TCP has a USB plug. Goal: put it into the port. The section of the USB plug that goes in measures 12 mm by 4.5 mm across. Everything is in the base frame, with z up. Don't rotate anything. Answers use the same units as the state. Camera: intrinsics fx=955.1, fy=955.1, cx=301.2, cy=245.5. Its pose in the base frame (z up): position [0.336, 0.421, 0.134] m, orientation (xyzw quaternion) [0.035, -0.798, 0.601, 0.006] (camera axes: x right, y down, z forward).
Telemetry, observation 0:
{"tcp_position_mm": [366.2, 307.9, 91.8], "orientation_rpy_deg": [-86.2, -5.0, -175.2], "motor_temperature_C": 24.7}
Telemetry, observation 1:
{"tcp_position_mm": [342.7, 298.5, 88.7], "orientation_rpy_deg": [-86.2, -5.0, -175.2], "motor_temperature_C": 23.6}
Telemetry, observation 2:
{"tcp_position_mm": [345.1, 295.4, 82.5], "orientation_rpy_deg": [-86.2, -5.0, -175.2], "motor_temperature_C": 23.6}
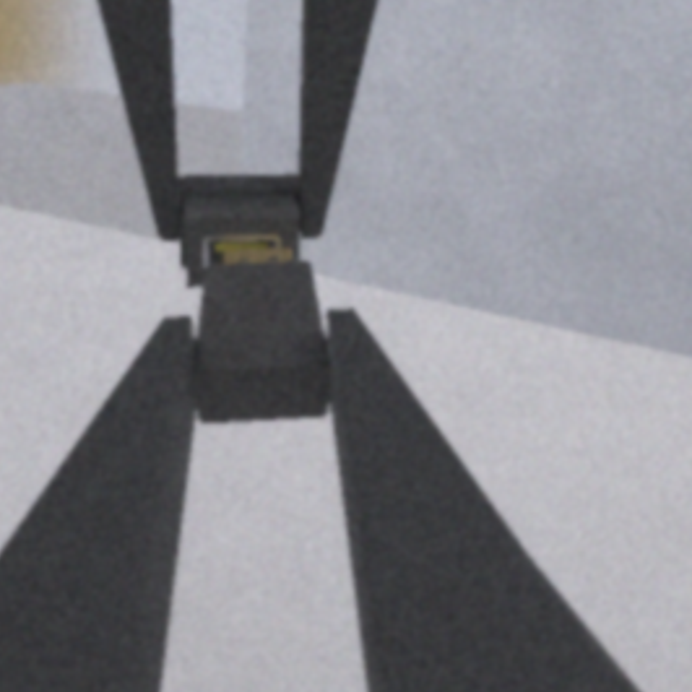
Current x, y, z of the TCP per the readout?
[345.1, 295.4, 82.5]
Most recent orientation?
[-86.2, -5.0, -175.2]
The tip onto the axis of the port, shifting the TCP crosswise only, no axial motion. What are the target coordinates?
[348.0, 295.9, 83.6]
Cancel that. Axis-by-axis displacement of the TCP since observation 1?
[2.4, -3.1, -6.2]
